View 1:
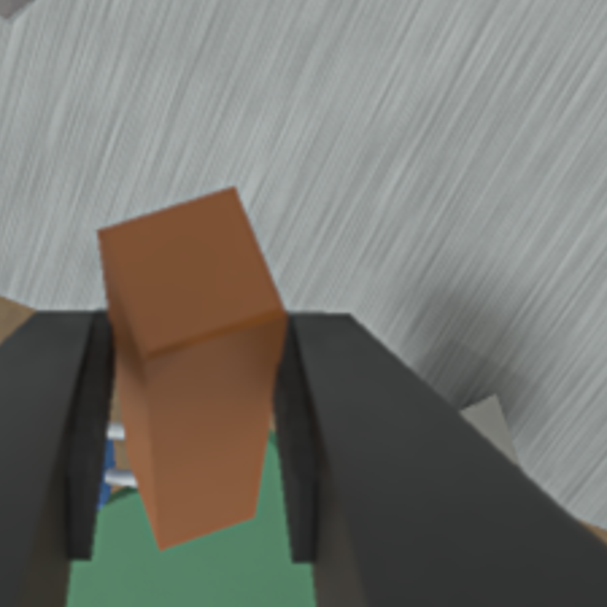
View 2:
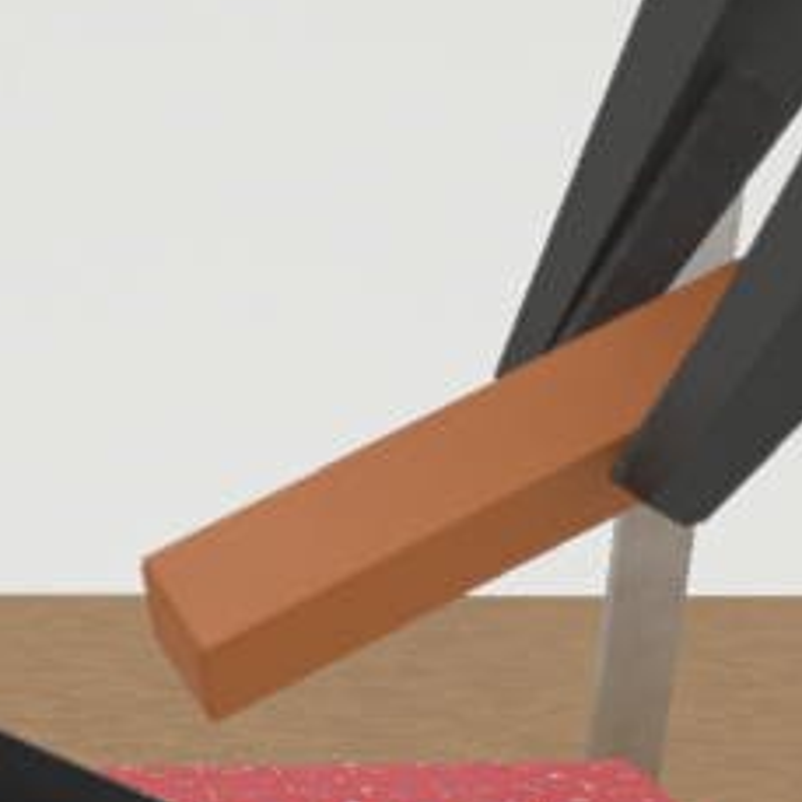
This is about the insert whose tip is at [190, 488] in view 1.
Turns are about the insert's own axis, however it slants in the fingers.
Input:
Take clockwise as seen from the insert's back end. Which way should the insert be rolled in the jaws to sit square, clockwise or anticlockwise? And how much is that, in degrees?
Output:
clockwise, 20 deg
